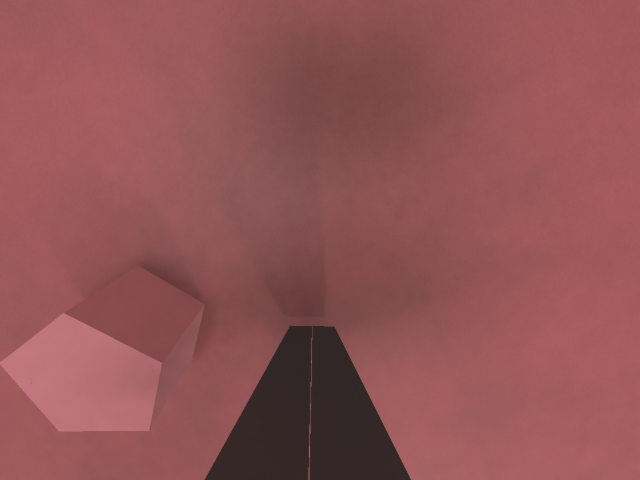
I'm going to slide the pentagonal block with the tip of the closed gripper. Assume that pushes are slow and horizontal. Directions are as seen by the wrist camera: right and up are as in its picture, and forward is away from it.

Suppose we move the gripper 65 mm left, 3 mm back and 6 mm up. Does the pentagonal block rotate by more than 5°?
Yes

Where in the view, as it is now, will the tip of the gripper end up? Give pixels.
[127, 327]

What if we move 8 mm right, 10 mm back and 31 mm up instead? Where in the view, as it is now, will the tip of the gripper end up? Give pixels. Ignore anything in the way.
[335, 255]

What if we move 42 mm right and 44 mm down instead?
[428, 461]
